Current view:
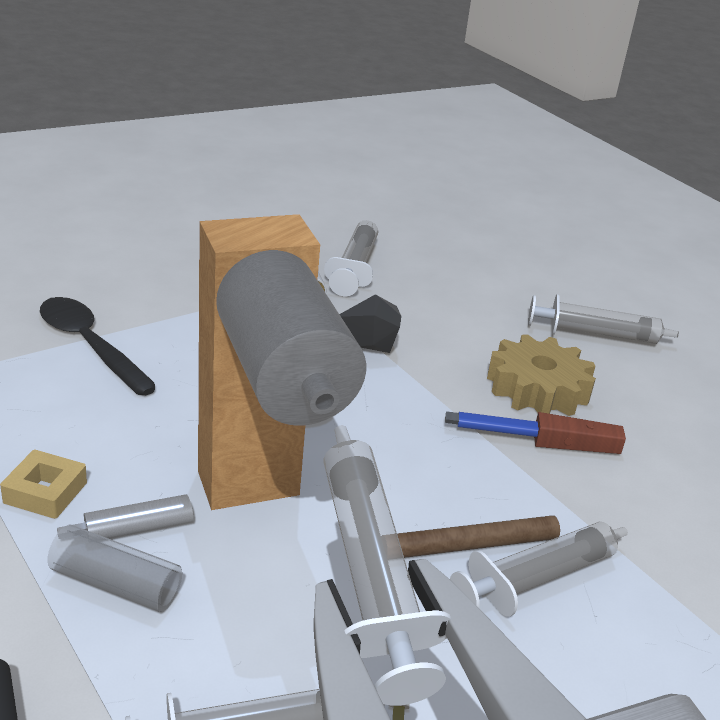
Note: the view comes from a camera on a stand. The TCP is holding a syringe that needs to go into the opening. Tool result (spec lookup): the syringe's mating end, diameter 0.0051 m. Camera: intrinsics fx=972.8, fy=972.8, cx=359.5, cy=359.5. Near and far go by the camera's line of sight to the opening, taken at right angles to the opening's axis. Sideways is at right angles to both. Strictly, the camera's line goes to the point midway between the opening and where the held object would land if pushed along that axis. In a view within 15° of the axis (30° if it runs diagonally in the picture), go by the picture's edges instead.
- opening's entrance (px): (324, 401)
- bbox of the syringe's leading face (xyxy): [334, 425, 346, 433]
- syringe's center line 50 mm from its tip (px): (374, 553)
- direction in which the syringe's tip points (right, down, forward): [-0.21, -0.69, 0.69]
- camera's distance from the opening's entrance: 34.2 cm
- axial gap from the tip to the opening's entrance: 20 mm
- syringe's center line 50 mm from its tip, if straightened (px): (396, 531)
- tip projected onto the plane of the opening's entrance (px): (321, 394)
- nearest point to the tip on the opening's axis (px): (343, 436)

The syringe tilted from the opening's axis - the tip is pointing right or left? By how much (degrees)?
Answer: right, 10°

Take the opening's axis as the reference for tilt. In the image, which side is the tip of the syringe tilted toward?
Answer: Right

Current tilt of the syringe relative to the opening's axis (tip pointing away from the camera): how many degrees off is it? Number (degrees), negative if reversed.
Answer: -6

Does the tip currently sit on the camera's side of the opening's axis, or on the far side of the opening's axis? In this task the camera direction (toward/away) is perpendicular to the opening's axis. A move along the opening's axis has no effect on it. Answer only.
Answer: camera's side
